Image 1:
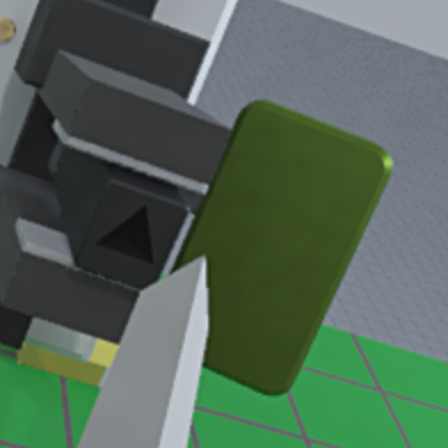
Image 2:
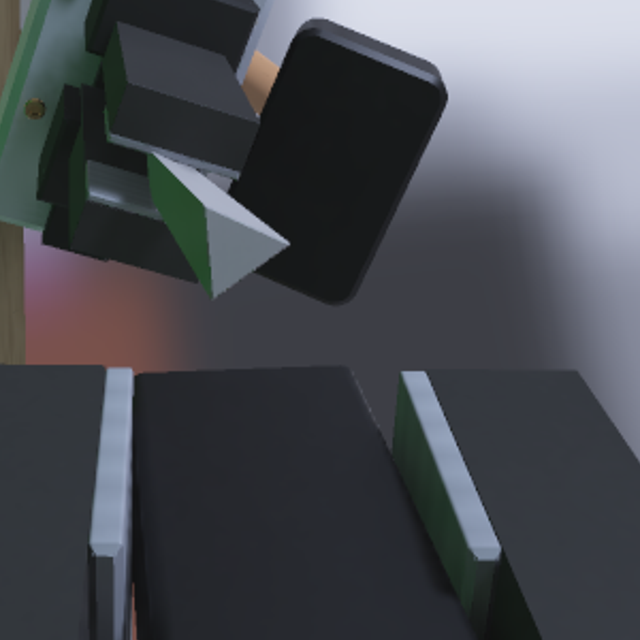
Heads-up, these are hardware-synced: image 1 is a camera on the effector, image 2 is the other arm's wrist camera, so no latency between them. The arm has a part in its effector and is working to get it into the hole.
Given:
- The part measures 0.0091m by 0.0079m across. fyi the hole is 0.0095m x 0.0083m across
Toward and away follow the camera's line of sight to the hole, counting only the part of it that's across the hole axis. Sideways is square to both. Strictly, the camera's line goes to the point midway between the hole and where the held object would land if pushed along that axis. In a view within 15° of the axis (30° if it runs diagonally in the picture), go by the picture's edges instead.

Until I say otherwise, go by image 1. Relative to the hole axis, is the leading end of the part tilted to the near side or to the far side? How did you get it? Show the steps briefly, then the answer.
Leading end at (184, 291)
30 mm back along its center line: (160, 377)
If it were straight, that would be at (243, 412)
The difference has a component of 57.0 px to the near side
At about 9.28 px/mm, that's 57.0 / 9.28 = 6.1 mm
Its rear end leans asin(6.1 / 30) = 12° that way, so its leading end points to the far side
=> Far side

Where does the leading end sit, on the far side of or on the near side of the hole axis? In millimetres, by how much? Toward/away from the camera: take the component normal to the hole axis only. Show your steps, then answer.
Image 1: leading end at (184, 291), hole at (131, 237)
Image 2: leading end at (235, 250), hole at (238, 451)
Let g be the gap along the axis, d the offset away from image 1's camera, and s the offset to the right in image 1
s ≈ 3.5 mm
In image 1 it looks 8.4 mm out along the axis: 0.37 g + 0.93 d - 0.03 s = 8.4
In image 2 it looks 17.4 mm out along the axis: 0.61 g + 0.68 d + 0.41 s = 17.4
Solving: g = 28.7 mm, d = -2.3 mm
=> Near side, 2.3 mm

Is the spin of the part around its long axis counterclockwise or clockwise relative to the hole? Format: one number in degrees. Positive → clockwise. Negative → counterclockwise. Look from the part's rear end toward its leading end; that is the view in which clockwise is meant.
4

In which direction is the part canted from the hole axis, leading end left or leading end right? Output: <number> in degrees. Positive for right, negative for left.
11

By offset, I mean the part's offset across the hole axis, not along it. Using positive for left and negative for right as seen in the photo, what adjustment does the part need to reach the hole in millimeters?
+3.5 mm

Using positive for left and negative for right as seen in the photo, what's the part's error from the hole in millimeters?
-3.5 mm
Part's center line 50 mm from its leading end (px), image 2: (183, 192)
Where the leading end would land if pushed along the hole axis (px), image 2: (300, 439)
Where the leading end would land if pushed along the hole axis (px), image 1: (147, 214)

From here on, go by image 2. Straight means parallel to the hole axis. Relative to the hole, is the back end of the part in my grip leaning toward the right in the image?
No

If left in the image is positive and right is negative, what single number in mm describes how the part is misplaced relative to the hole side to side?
-4.2 mm

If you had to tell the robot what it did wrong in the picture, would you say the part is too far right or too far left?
I'd say it's too far right.

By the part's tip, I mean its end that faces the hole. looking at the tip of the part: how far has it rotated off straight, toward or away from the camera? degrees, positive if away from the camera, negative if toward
-16°

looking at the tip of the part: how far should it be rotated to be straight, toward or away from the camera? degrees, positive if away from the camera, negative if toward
+16°
